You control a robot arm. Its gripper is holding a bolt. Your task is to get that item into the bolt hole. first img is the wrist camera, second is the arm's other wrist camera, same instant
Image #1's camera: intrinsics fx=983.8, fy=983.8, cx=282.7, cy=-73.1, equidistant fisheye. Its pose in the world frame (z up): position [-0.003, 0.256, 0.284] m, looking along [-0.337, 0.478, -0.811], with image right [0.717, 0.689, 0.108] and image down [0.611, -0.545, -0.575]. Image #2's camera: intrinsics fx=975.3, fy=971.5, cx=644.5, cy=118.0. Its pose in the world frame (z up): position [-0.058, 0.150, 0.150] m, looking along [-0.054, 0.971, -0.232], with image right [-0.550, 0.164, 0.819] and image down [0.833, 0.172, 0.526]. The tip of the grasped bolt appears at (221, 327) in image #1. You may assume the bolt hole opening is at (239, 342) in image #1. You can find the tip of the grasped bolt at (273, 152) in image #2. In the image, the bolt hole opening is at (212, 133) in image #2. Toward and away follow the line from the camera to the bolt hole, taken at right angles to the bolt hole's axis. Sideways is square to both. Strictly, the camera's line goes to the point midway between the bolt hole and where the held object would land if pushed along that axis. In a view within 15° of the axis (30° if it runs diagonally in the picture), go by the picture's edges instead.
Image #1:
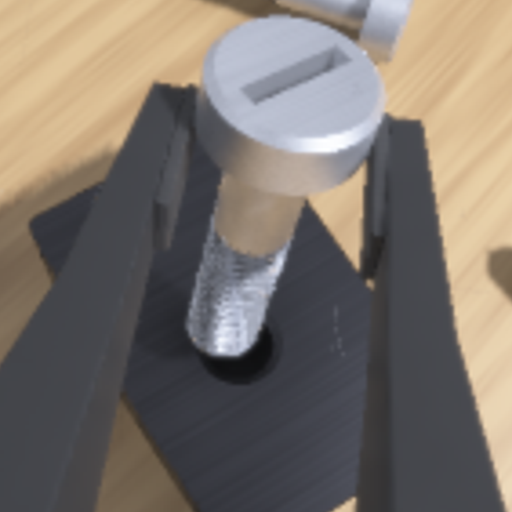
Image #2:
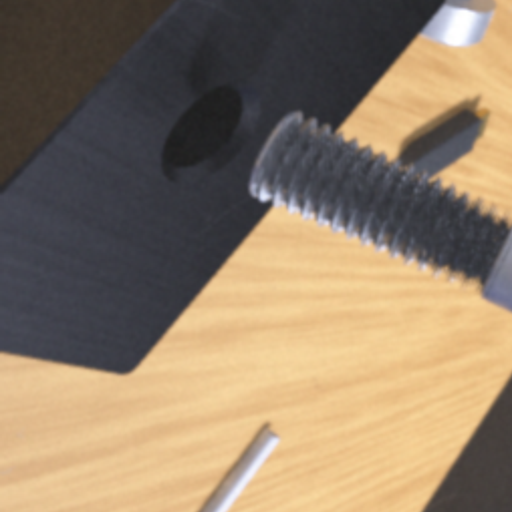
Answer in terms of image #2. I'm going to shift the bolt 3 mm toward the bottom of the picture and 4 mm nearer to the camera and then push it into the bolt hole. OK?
No. That move goes the wrong way. Swing the bolt's rear end 12 degrees toward the bottom of the picture and 15 degrees nearer to the camera, pivoting on its tip. Move the bolt 3 mm toward the bottom of the picture and 4 mm further from the camera. Then push it straight in.
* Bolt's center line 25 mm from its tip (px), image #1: (239, 268)
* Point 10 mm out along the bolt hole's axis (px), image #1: (242, 334)
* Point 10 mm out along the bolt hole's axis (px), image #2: (255, 164)
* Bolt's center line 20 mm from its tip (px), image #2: (385, 203)
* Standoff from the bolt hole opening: 13 mm
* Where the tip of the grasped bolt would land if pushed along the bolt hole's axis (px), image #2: (216, 111)
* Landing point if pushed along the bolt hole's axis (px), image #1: (218, 338)
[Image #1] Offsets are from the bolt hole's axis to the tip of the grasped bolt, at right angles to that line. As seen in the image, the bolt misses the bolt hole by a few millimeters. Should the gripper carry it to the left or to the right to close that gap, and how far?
To the right, 5 mm
